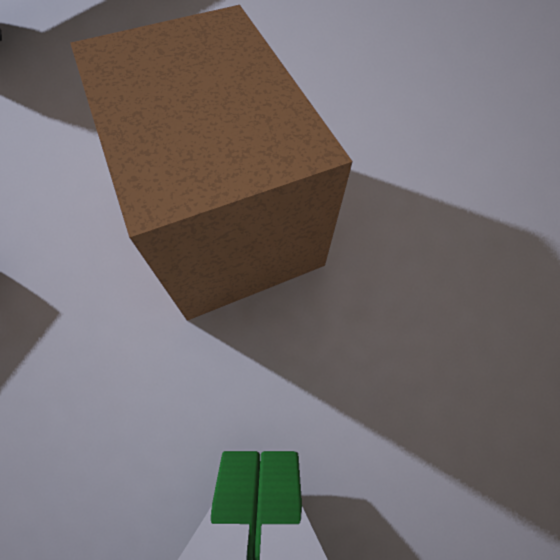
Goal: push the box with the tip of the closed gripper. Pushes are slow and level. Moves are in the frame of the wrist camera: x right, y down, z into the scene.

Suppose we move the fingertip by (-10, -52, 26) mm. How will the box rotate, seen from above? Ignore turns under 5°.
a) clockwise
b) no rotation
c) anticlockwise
b

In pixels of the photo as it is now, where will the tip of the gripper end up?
(235, 268)
